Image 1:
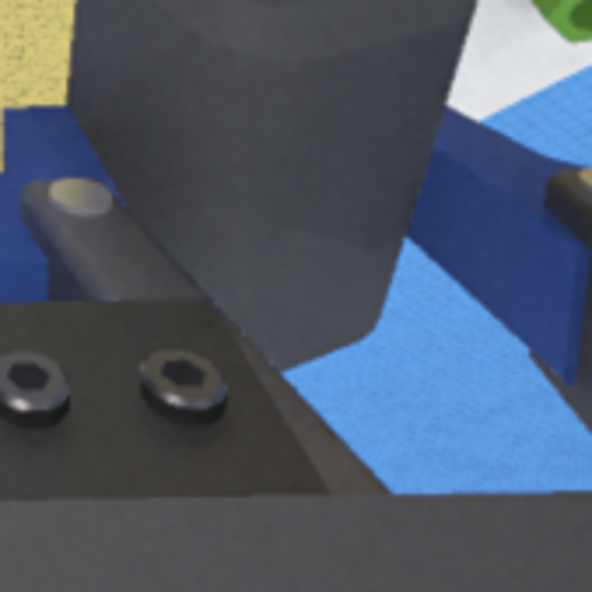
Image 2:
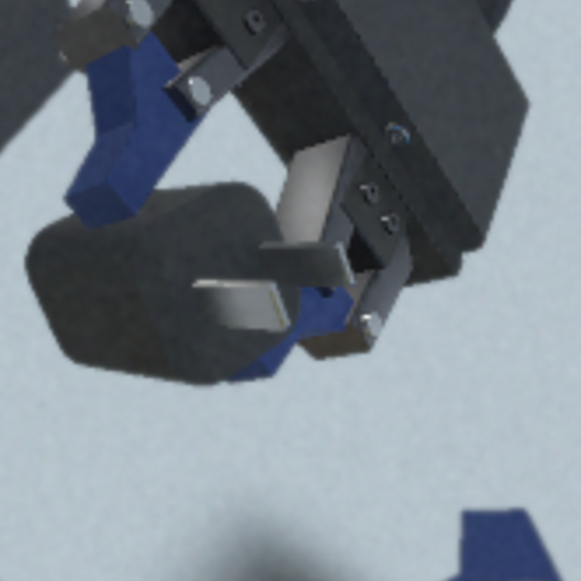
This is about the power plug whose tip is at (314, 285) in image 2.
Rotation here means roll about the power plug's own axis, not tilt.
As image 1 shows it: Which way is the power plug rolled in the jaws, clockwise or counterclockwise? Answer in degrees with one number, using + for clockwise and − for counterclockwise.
-20
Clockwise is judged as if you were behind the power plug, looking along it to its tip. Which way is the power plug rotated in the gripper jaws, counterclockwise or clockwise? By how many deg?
20° counterclockwise
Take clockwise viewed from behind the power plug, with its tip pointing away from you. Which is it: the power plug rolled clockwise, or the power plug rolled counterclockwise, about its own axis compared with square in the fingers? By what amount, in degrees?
20° counterclockwise
